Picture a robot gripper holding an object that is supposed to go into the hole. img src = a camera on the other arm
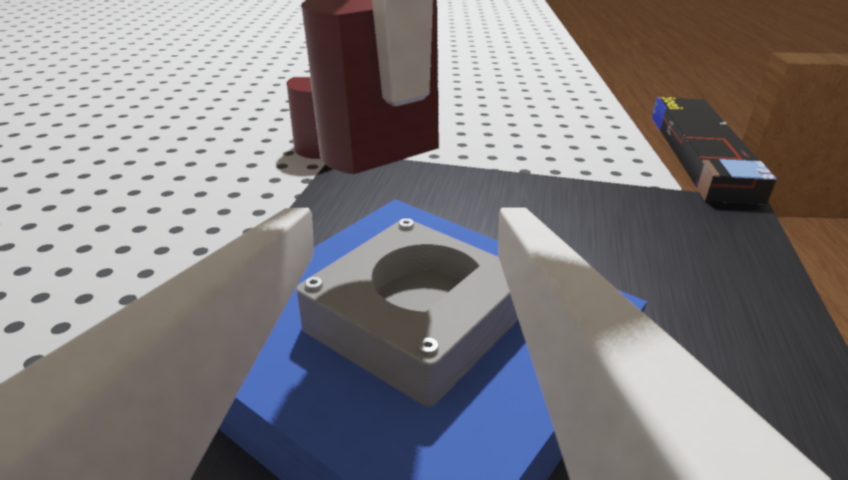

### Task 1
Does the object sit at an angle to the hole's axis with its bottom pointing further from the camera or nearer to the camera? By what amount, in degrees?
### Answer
1.5° nearer
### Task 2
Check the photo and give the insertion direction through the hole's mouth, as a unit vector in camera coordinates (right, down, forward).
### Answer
[-0.02, 0.83, 0.55]
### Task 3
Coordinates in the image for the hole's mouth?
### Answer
[427, 275]
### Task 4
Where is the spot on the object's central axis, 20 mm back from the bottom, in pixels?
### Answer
[376, 93]
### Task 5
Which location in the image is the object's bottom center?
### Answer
[380, 149]
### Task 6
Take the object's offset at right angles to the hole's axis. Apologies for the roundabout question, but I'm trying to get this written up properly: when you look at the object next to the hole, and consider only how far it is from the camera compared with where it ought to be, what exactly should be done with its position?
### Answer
Move it closer to the camera
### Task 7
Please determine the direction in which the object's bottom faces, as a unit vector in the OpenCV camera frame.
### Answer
[0.02, 0.85, 0.53]
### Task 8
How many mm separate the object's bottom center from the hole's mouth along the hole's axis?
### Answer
45.9 mm
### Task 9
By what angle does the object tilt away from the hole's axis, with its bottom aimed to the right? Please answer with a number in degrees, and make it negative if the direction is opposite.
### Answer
2.2
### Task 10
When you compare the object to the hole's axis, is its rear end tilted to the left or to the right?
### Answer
Left
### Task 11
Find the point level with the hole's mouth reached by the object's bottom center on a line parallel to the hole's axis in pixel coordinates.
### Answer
[383, 257]
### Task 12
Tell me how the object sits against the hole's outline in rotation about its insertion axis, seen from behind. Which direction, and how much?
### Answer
Clockwise, 17.4 degrees
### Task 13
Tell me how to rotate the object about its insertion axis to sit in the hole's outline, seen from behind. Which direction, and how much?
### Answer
Counterclockwise, 17.4 degrees
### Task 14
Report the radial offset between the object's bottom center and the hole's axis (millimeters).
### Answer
20.7
